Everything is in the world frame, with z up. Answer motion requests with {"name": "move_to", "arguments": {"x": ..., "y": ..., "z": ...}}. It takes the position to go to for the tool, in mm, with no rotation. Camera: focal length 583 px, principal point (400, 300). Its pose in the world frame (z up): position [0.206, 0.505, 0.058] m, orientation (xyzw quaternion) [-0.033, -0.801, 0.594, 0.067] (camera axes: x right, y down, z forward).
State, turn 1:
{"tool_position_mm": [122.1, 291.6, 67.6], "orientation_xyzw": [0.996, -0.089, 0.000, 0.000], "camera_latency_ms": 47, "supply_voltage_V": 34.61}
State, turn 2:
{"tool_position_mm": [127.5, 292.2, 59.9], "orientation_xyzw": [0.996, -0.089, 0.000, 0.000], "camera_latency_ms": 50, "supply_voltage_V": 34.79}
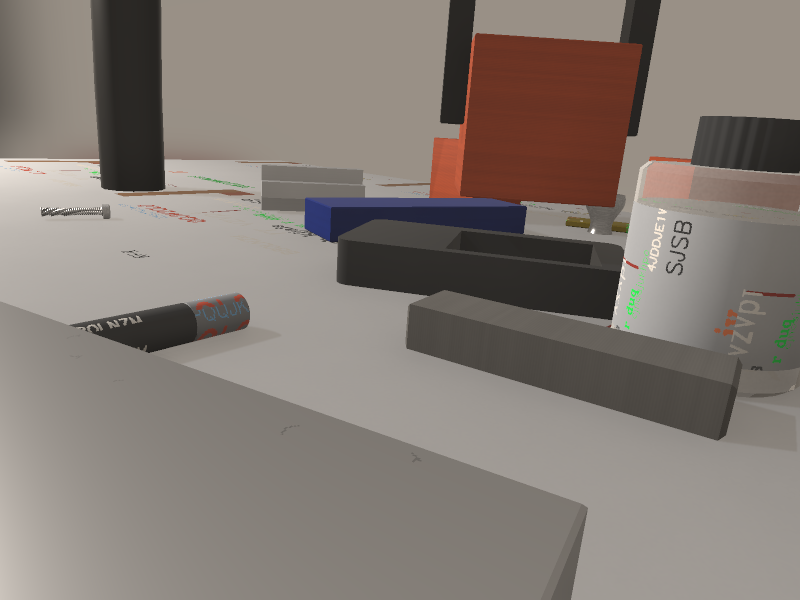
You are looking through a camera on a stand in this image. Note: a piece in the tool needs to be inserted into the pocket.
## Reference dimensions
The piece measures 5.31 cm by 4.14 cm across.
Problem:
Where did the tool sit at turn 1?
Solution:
[122.1, 291.6, 67.6]

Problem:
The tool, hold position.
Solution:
{"name": "move_to", "arguments": {"x": 127.5, "y": 292.2, "z": 59.9}}
